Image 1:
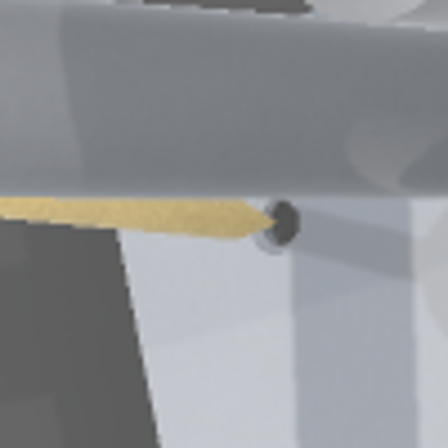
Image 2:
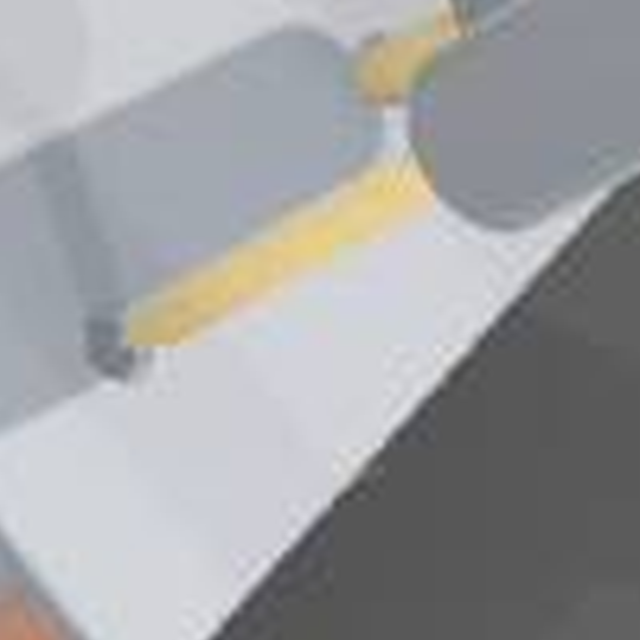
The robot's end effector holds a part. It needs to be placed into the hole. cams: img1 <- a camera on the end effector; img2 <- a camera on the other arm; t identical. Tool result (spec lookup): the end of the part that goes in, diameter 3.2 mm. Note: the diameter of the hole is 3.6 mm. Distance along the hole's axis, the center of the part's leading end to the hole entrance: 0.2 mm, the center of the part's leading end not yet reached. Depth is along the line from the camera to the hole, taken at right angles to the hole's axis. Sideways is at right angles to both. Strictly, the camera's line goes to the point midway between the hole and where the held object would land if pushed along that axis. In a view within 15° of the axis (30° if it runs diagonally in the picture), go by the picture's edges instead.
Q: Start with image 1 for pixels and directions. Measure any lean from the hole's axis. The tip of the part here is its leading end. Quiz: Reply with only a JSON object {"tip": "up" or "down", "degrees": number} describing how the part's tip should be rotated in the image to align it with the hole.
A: {"tip": "up", "degrees": 4}

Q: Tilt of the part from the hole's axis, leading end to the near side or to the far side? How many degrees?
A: 2 degrees to the far side
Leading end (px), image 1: (272, 222)
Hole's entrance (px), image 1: (273, 222)
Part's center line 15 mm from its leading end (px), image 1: (145, 209)
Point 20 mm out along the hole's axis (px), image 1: (96, 223)
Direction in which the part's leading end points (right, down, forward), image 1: [0.76, 0.15, 0.64]
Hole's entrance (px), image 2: (118, 344)
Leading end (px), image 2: (119, 344)
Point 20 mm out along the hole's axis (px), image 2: (331, 236)
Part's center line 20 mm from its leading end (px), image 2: (311, 235)
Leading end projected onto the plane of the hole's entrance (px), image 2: (118, 345)
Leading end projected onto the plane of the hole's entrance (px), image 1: (273, 222)
